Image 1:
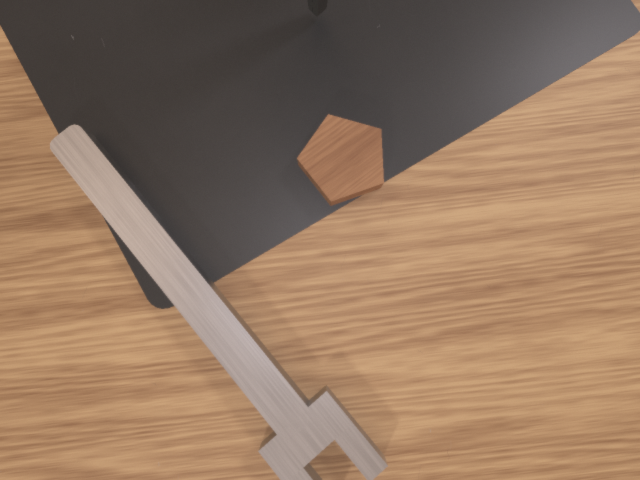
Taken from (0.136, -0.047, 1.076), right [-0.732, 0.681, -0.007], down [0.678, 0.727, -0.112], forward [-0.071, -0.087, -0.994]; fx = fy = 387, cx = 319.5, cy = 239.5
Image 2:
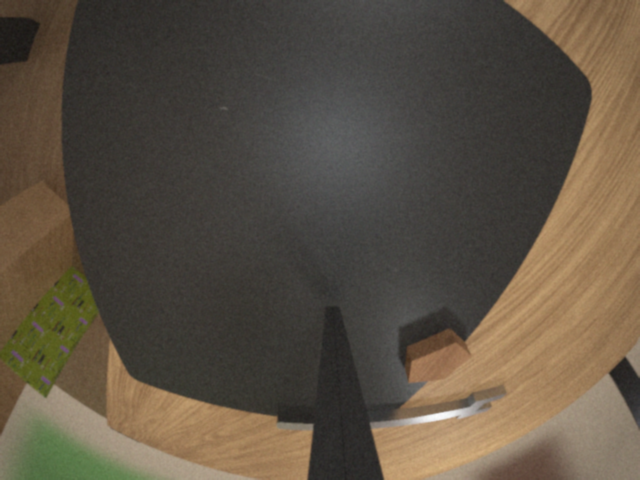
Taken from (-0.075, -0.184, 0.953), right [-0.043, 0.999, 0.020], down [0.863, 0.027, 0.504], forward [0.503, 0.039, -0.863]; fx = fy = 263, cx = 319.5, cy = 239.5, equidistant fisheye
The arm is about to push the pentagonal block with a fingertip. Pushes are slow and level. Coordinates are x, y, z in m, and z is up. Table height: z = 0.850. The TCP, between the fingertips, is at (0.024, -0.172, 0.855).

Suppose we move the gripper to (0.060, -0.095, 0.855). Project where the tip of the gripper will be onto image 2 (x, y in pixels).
(439, 343)

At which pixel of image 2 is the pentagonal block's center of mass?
(436, 358)

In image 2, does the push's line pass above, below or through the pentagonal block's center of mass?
Above it

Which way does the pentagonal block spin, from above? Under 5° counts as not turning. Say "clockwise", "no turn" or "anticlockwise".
clockwise

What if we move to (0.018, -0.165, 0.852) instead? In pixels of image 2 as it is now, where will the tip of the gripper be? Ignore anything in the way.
(345, 297)
